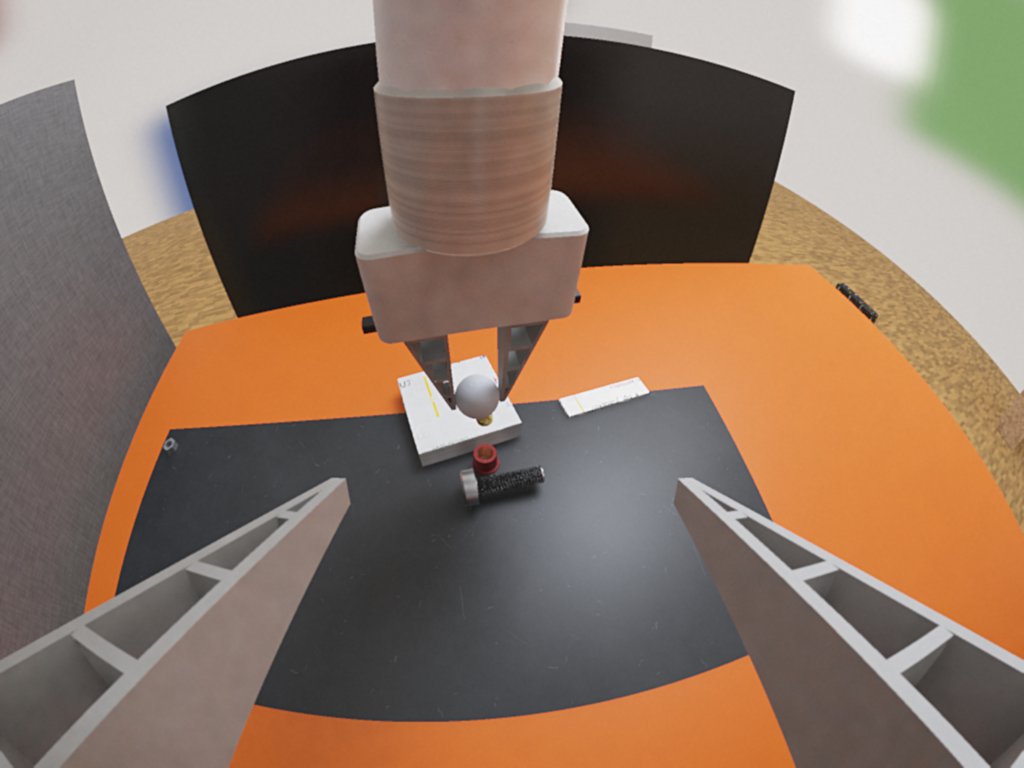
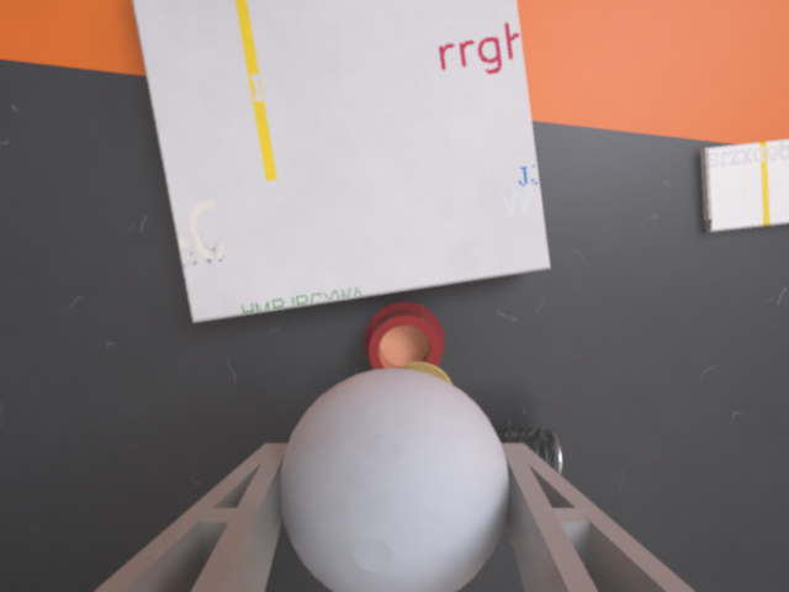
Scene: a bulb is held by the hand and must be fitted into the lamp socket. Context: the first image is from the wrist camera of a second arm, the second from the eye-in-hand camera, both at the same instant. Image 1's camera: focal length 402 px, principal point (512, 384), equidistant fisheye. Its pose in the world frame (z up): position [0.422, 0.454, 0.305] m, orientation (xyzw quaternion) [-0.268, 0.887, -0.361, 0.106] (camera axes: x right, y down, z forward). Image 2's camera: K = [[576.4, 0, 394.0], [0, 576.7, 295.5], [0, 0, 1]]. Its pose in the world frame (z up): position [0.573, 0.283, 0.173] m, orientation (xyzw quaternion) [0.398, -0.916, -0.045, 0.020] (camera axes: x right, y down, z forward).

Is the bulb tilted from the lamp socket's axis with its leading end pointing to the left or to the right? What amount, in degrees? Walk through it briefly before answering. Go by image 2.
Leading end at (420, 393)
30 mm back along its center line: (397, 472)
If it were straight, that would be at (429, 449)
The difference has a component of 32.2 px to the left
At about 6.87 px/mm, that's 32.2 / 6.87 = 4.7 mm
Its rear end leans asin(4.7 / 30) = 9° that way, so its leading end points to the right
Answer: right, 9 degrees

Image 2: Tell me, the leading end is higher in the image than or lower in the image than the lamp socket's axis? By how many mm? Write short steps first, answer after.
Leading end at (420, 393), lamp socket at (405, 351)
Gap along the axis ≈ 45.1 mm
Pushed straight in, it lands at (413, 349)
Its miss has a component of 1.9 px toward the top of the picture
Scale that way ≈ 3.59 px/mm
Offset = 1.9 / 3.59 = 0.5 mm
Answer: higher, 0.5 mm

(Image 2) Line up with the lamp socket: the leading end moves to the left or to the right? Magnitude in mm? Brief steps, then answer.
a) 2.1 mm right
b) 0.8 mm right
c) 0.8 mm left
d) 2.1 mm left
Leading end at (420, 393), lamp socket at (405, 351)
Gap along the axis ≈ 45.1 mm
Pushed straight in, it lands at (413, 349)
Its miss has a component of 7.7 px to the right
Scale that way ≈ 3.64 px/mm
Offset = 7.7 / 3.64 = 2.1 mm
Answer: d

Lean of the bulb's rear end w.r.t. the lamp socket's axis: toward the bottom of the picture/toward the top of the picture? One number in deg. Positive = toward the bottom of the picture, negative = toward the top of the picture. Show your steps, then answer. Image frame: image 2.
Leading end at (420, 393)
30 mm back along its center line: (397, 472)
If it were straight, that would be at (429, 449)
The difference has a component of 25.2 px toward the bottom of the picture
At about 6.64 px/mm, that's 25.2 / 6.64 = 3.8 mm
Its rear end leans asin(3.8 / 30) = 7° that way, so its leading end points toward the top of the picture
Answer: 7

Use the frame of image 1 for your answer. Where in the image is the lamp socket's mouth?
(485, 453)

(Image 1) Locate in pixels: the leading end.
(485, 419)

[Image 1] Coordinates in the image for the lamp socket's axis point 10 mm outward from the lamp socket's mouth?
(484, 446)

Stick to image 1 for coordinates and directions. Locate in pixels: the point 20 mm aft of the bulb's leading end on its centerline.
(480, 405)

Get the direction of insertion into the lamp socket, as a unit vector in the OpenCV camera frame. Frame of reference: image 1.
[-0.01, 0.70, 0.72]

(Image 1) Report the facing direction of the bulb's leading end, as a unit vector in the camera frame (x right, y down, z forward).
[0.12, 0.57, 0.81]

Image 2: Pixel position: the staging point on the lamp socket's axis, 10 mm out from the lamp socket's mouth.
(406, 359)

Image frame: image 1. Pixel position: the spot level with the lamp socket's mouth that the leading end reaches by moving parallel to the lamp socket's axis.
(487, 452)

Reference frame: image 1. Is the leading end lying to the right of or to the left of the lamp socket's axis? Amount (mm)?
right, 2.0 mm

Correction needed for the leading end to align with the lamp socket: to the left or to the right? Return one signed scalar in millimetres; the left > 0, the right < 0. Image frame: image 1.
2.0

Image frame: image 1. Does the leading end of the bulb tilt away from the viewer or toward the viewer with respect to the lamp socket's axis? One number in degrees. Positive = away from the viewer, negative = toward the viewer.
8
